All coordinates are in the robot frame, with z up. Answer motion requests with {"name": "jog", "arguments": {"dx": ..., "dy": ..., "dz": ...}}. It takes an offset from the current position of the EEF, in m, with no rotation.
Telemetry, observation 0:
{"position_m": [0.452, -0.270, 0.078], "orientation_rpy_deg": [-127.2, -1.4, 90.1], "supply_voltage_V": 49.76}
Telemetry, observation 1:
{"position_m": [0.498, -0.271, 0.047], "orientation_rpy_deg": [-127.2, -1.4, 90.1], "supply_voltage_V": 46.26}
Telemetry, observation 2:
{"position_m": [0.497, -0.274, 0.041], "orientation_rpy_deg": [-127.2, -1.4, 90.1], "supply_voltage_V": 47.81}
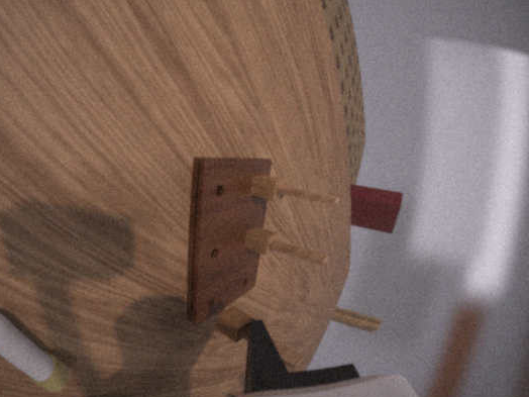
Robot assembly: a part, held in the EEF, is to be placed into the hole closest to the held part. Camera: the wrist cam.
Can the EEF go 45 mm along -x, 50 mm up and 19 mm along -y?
{"name": "jog", "arguments": {"dx": -0.045, "dy": -0.019, "dz": 0.050}}

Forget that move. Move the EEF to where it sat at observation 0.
{"name": "jog", "arguments": {"dx": -0.045, "dy": 0.004, "dz": 0.037}}
